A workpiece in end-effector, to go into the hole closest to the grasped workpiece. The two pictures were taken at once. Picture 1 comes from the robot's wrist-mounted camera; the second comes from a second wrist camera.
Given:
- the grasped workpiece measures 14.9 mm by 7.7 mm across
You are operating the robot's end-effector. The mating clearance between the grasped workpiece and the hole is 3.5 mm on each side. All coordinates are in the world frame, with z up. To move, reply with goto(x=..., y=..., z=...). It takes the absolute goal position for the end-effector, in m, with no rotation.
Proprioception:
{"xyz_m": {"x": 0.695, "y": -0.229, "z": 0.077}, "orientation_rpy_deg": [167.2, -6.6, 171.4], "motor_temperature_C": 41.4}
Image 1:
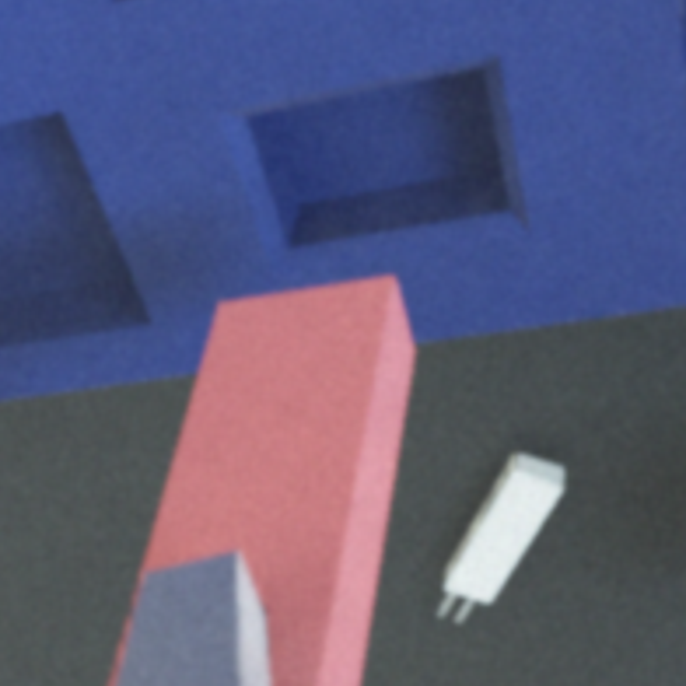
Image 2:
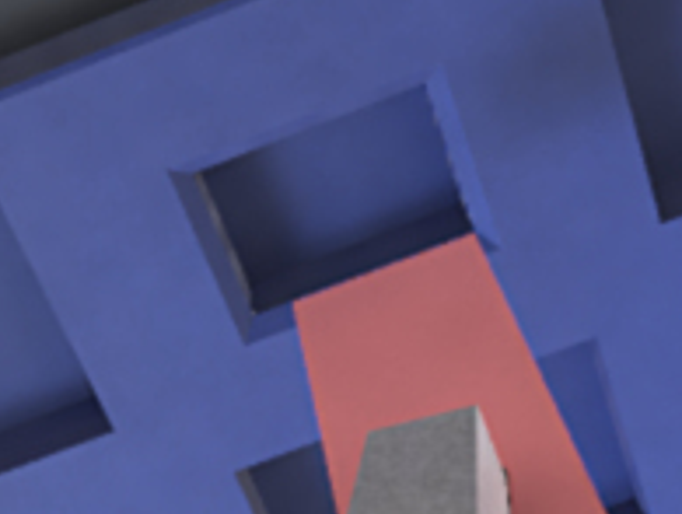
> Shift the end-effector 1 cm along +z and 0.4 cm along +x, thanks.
goto(x=0.699, y=-0.229, z=0.087)
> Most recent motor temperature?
41.4 C
